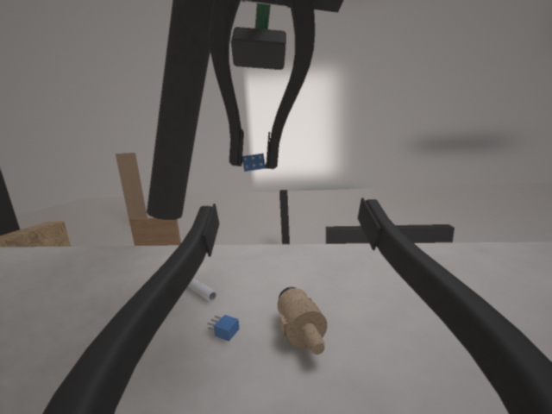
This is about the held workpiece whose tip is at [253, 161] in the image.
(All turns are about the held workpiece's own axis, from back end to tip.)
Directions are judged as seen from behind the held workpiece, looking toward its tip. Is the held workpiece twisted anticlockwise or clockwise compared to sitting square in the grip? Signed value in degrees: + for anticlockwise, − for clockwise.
-13.5
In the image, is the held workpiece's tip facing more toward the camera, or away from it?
toward
